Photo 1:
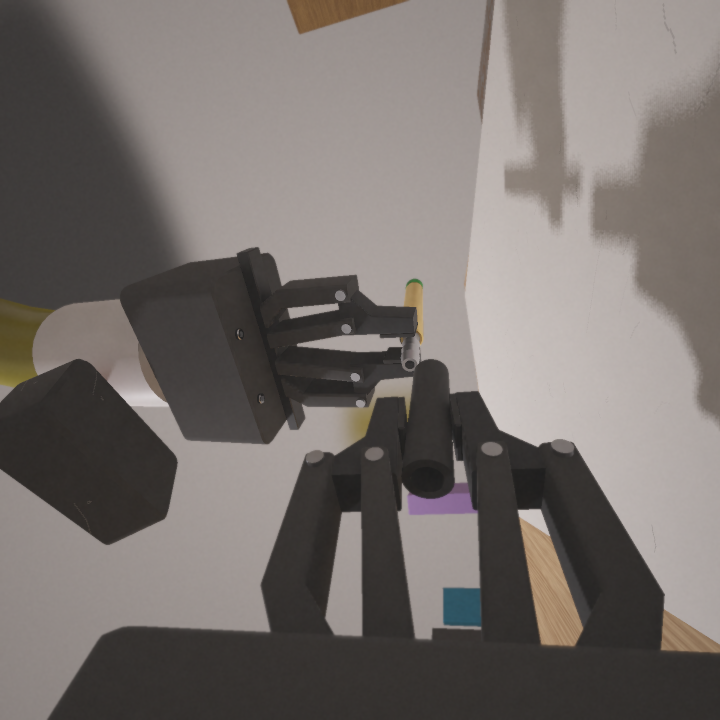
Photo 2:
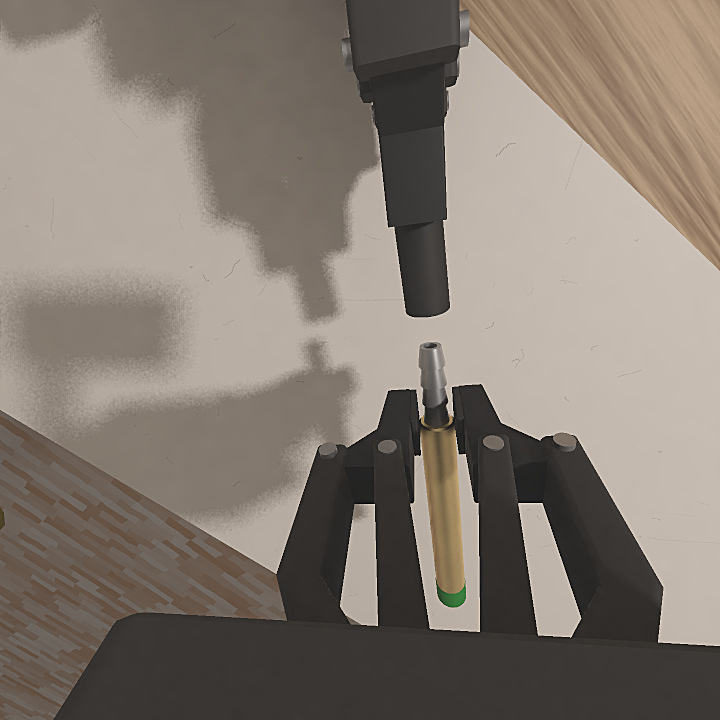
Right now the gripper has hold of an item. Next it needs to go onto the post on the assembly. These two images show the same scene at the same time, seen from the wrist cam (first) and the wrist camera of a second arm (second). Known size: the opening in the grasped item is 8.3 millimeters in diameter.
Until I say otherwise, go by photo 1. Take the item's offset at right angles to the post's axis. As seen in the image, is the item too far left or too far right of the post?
Too far right
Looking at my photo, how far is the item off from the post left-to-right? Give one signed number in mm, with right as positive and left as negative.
+8 mm
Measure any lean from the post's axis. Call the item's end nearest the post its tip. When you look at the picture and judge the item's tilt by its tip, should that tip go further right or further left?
The tip should go further left.
